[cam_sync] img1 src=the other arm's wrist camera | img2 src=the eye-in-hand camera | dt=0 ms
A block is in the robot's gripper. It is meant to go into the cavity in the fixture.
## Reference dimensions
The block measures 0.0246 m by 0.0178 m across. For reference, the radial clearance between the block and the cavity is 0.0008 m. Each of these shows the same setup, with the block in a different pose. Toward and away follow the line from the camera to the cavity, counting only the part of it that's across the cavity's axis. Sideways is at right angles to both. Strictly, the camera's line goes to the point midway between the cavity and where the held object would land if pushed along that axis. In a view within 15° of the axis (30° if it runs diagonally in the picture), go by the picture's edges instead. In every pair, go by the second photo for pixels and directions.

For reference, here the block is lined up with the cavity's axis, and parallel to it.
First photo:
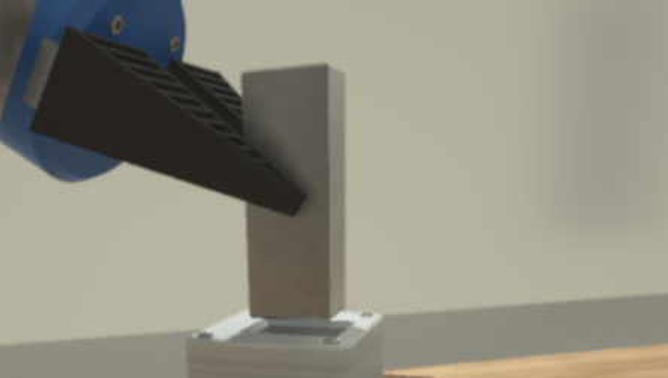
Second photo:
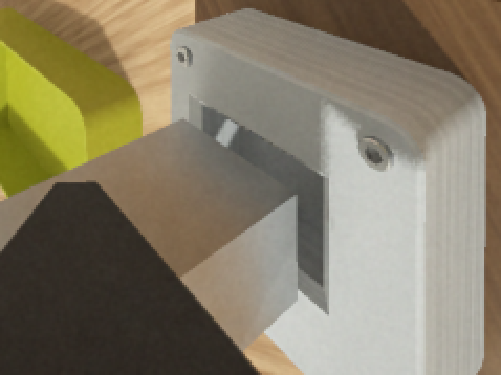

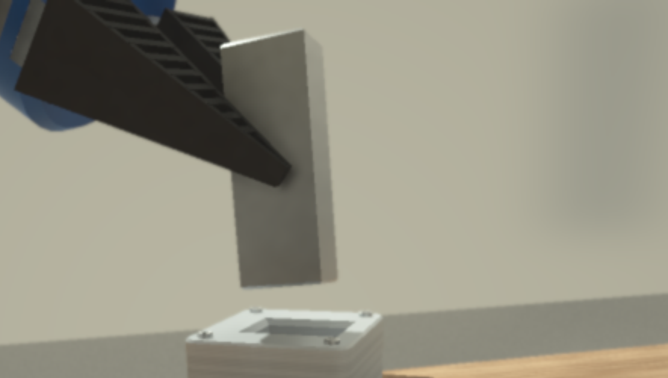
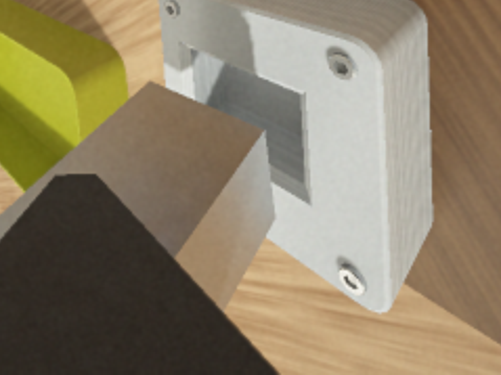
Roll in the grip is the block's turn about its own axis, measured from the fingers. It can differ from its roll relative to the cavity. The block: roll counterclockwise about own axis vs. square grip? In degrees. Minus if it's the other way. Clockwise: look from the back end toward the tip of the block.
1
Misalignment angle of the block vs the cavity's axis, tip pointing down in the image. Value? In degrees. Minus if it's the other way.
-8
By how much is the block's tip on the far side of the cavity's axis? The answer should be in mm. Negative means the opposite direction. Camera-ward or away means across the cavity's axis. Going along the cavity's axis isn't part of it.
-2.3
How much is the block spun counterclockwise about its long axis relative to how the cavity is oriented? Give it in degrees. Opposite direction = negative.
0
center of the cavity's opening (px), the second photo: [237, 113]
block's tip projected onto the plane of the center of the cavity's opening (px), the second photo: [244, 111]
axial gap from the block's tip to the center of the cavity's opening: 12.6 mm

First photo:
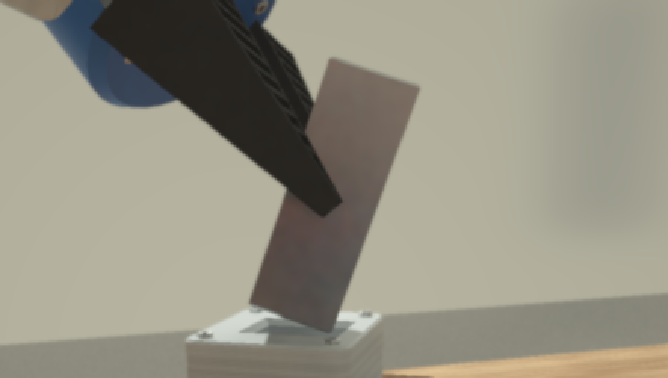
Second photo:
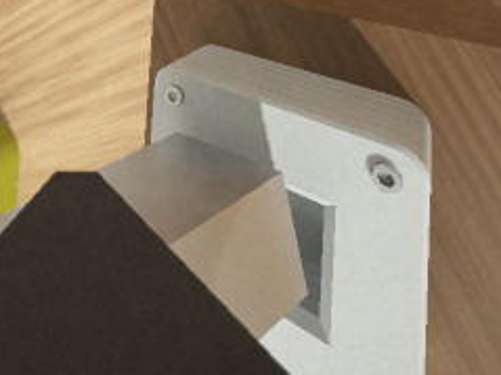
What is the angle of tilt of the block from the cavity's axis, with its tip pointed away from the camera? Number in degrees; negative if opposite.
-15
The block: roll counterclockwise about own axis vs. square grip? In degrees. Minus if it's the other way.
14
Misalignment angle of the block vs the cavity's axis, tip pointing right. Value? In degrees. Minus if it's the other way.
14
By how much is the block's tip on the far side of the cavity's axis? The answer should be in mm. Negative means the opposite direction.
-6.5
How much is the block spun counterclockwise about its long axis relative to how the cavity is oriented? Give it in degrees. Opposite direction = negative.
14
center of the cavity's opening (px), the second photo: [243, 227]
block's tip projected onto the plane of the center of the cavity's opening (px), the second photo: [244, 187]
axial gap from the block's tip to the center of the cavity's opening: 4.6 mm

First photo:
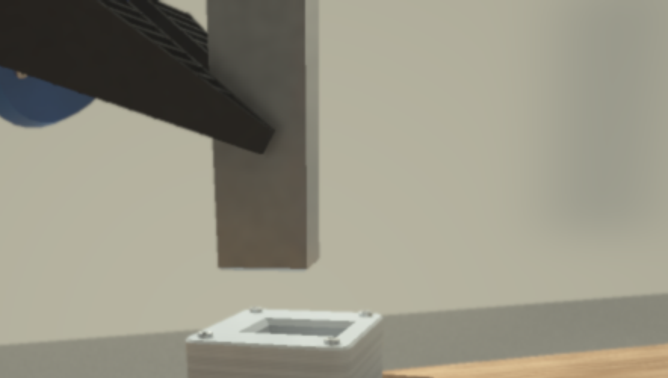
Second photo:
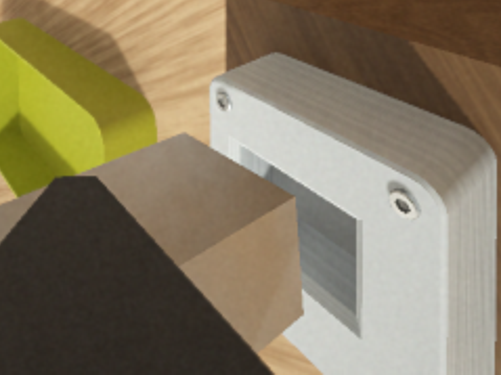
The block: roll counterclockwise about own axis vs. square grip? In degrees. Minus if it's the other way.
6
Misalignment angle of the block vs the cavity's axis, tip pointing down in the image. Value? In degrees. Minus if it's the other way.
2
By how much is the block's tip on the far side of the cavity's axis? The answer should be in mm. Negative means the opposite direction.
-13.8
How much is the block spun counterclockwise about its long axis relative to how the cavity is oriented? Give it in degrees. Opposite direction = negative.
6
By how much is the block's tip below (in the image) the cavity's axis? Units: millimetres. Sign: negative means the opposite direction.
-6.0
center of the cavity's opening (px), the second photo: [286, 224]
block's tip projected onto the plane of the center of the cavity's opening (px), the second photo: [300, 167]
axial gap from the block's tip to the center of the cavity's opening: 20.1 mm
